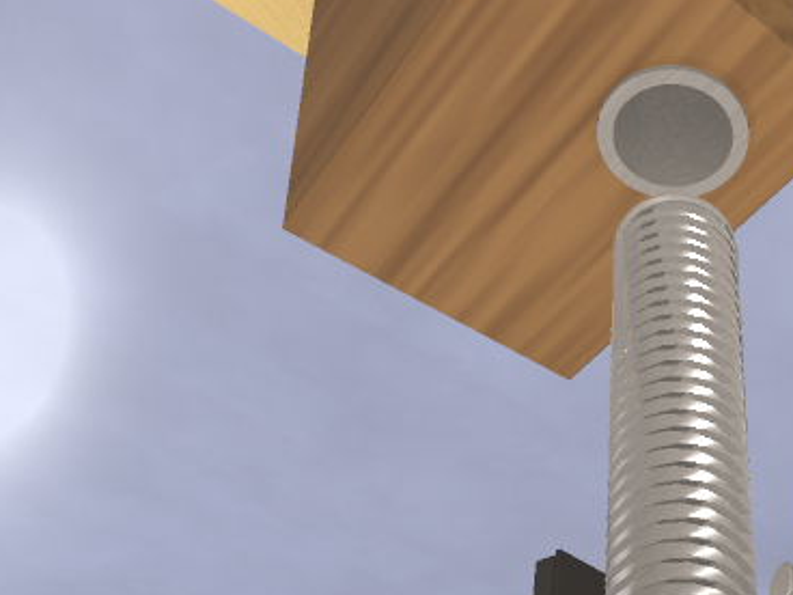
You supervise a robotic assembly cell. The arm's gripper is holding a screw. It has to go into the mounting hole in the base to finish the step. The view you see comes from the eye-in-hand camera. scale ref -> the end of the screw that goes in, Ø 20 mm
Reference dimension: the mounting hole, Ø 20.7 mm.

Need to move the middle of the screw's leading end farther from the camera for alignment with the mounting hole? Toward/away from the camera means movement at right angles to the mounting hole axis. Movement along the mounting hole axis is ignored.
yes
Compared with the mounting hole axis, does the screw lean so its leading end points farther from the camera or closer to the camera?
farther
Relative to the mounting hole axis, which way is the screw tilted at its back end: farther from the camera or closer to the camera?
closer
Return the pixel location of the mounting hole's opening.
[673, 137]
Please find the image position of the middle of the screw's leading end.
[675, 246]
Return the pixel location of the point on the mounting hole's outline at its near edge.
[672, 84]
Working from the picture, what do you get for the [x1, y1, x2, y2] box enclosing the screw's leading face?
[619, 194, 732, 295]
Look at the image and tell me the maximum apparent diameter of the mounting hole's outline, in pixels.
121
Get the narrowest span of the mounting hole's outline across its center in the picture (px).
102
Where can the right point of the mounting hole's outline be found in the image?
[733, 137]
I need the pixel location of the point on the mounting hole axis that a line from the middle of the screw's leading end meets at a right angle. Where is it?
[675, 265]
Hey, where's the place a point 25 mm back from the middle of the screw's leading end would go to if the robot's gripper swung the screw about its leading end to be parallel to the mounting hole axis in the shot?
[678, 370]
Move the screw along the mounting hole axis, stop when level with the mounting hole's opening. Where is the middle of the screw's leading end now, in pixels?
[673, 117]
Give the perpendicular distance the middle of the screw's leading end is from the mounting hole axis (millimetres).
4.0
